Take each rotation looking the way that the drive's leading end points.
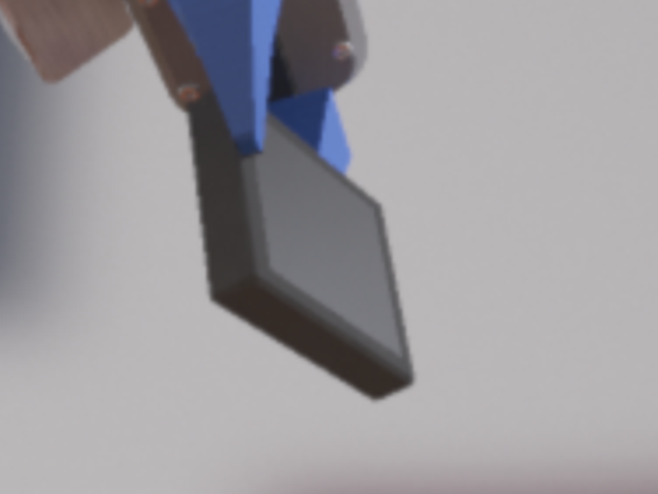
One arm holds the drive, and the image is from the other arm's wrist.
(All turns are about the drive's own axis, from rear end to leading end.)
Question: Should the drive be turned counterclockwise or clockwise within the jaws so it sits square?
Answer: Counterclockwise
